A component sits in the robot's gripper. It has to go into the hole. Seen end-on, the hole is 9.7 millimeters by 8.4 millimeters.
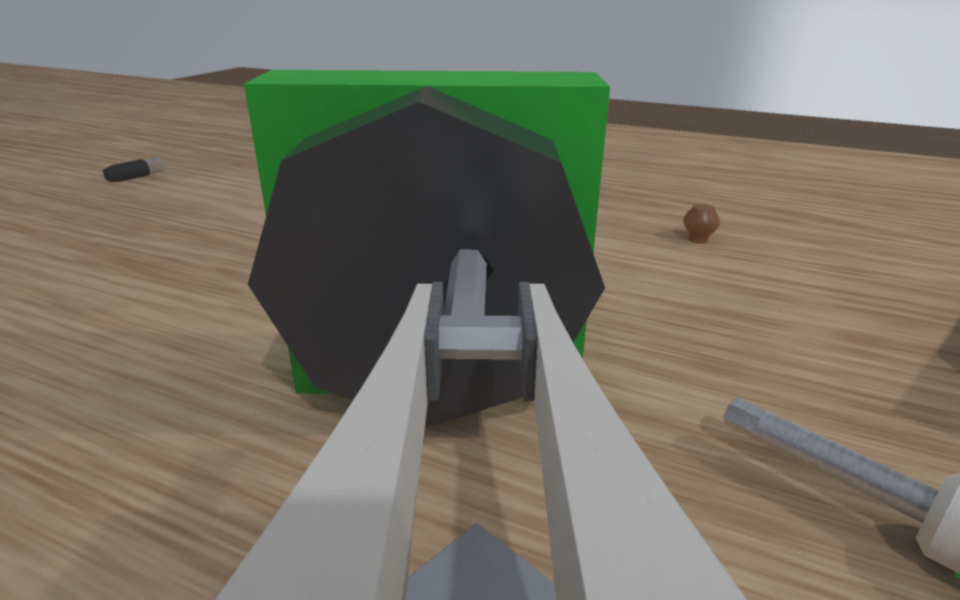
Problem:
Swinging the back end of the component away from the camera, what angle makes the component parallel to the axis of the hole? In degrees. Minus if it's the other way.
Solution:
-1
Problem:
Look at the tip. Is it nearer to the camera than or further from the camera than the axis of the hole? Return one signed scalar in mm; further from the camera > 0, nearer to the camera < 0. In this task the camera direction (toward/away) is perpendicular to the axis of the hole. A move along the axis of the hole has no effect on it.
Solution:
-5.5
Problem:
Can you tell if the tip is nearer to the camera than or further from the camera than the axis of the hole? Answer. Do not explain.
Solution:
nearer
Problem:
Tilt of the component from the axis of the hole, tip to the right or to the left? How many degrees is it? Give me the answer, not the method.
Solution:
1° right
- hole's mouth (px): (476,270)
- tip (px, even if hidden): (468,262)
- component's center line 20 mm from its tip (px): (465,299)
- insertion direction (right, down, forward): [0.01, -0.47, 0.88]
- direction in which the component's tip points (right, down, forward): [0.03, -0.49, 0.87]
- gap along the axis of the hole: 6.9 mm
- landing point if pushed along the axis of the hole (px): (469,251)
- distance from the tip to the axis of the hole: 5.9 mm
